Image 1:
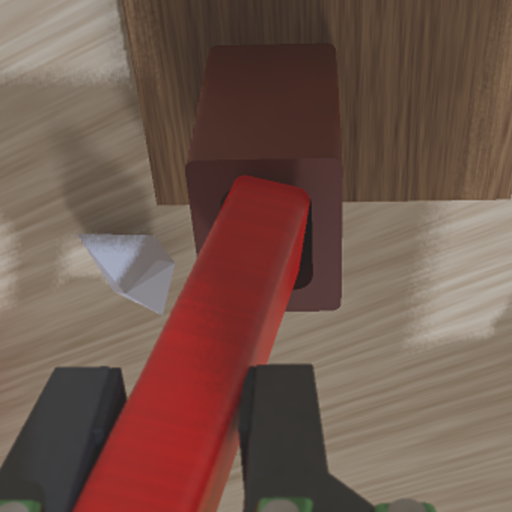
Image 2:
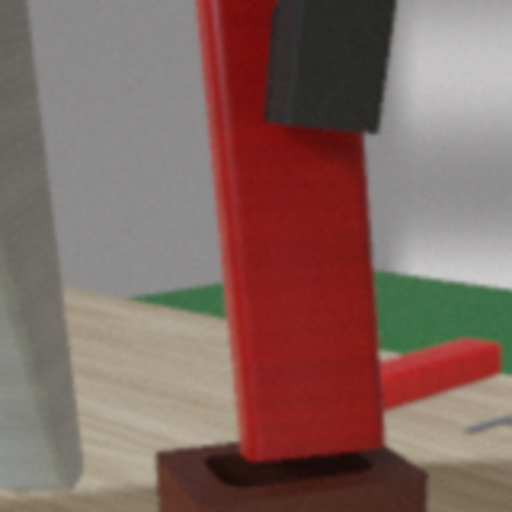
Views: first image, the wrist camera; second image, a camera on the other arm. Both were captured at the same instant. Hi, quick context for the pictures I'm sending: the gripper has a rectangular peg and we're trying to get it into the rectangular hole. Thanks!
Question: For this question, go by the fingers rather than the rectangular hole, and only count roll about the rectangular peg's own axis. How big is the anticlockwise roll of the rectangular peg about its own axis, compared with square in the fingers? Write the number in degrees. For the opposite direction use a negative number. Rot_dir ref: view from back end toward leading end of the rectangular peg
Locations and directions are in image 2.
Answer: -9
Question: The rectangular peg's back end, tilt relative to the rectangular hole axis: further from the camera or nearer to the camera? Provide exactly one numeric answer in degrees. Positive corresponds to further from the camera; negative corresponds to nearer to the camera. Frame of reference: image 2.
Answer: 11
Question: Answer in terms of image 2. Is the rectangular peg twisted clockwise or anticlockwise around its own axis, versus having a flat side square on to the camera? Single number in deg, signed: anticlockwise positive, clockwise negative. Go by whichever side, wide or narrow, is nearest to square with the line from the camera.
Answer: 11
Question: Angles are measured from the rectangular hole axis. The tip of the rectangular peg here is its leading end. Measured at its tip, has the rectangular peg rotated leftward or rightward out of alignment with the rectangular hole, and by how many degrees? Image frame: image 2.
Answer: Rightward, 4°
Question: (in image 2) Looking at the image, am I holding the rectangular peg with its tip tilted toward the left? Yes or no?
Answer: No
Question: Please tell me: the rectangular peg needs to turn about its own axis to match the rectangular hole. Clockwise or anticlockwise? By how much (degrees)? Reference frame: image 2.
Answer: Anticlockwise, 9°
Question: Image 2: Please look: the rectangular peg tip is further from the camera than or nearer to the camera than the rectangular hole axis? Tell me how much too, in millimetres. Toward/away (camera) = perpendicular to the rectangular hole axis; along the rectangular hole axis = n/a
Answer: Further, 1.3 mm
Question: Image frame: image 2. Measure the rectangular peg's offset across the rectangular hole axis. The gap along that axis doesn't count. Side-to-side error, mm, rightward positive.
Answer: 4.1 mm
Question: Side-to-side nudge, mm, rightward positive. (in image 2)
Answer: -4.1 mm
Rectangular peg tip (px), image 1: (267, 229)
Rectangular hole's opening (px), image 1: (268, 241)
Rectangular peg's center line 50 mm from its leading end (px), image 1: (195, 404)
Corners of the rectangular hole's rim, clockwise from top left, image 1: (218, 188), (311, 186), (313, 289), (229, 290)
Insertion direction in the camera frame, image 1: [0.00, -0.71, 0.71]
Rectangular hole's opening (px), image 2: (287, 463)
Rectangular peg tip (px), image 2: (312, 449)
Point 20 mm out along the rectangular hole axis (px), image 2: (284, 340)
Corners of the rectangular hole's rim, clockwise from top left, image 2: (196, 457), (339, 439), (381, 469), (228, 490)
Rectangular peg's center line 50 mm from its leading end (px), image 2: (284, 124)
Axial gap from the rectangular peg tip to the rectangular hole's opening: 1.9 mm
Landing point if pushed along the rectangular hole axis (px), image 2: (312, 460)
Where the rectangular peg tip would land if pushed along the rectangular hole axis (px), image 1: (267, 224)
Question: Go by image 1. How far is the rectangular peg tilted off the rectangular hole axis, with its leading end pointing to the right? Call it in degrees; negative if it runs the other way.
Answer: 11
